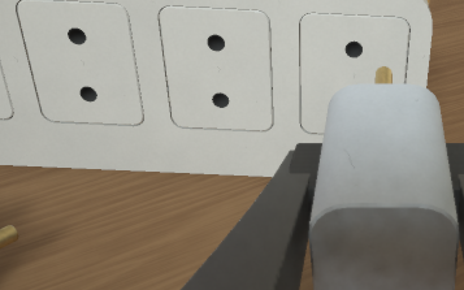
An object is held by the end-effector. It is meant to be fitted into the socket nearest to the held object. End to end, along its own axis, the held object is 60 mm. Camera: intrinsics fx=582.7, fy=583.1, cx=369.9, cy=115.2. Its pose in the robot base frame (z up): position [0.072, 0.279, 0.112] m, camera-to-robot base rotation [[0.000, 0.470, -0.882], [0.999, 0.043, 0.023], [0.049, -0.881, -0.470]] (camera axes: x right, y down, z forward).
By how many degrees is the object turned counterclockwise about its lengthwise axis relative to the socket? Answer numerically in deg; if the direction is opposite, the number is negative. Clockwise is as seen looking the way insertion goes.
3
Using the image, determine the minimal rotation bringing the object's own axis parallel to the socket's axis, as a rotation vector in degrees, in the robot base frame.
[0, -4, 1]
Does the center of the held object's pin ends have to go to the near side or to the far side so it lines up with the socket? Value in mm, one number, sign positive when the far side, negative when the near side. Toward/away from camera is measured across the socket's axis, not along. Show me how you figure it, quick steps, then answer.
Tip at (383, 104), socket at (352, 78)
Gap along the axis ≈ 22.3 mm
Pushed straight in, it lands at (382, 70)
Its miss has a component of 8.7 px to the near side
Scale that way ≈ 3.01 px/mm
Offset = 8.7 / 3.01 = 2.9 mm
Final answer: 2.9
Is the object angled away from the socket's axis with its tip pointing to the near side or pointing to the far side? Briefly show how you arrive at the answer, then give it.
If it were straight, the object would be seen about 27° from end-on
It's seen about 31° from end-on
Its tail end leans 31 - 27 = 4° to the far side, so its tip points to the near side
Final answer: near side
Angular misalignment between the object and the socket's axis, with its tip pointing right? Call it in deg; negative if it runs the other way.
1
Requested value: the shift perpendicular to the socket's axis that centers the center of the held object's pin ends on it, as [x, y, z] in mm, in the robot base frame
[-0.1, -9.0, -3.1]
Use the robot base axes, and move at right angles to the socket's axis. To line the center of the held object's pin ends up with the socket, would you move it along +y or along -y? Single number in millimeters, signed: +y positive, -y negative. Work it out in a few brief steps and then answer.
Move right ≈ -9.0 mm, along [0.01, 1.00, 0.02]
Move to the far side ≈ 2.9 mm, along [0.00, 0.02, -1.00]
y: -9.0 × 1.0 + 2.9 × 0.02 = -8.9 mm
Final answer: -8.9
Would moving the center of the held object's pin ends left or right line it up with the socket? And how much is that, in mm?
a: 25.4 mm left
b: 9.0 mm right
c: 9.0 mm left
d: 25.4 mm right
c
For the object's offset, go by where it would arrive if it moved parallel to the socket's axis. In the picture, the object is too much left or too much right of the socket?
Too much right
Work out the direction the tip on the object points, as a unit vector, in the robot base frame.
[-1.00, 0.02, 0.07]
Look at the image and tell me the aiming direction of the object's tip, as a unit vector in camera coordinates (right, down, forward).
[0.02, -0.53, 0.85]
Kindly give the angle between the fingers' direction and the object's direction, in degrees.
10°
